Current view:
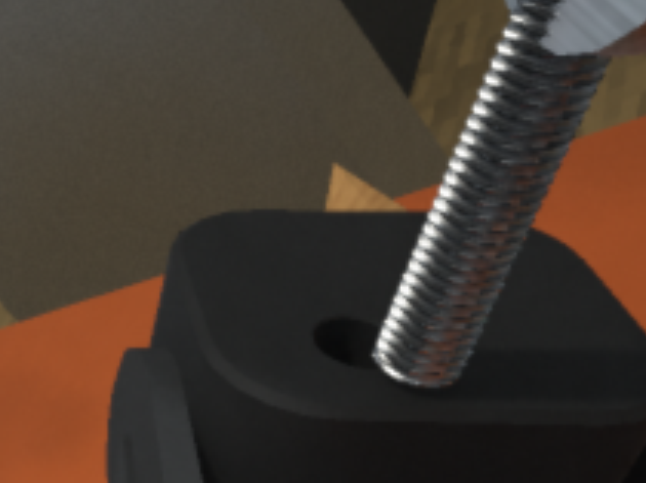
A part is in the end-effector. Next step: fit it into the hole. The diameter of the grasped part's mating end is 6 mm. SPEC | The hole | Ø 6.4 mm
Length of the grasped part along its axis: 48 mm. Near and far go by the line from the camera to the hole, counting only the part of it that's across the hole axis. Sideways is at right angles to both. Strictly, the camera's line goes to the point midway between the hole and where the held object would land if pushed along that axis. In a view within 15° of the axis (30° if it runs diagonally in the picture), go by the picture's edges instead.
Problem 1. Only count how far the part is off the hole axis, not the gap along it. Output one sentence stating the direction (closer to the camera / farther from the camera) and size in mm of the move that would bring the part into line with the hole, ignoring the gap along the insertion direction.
Move it 2.2 mm farther from the camera.
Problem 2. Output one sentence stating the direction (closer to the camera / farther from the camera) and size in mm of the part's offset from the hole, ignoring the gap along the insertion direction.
The part is 2.2 mm closer to the camera.
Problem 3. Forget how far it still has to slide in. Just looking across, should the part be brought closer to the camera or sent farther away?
farther away
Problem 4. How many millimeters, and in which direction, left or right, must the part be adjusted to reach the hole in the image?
4.1 mm, left
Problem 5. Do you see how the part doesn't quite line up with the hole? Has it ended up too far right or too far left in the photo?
It's ended up too far right.
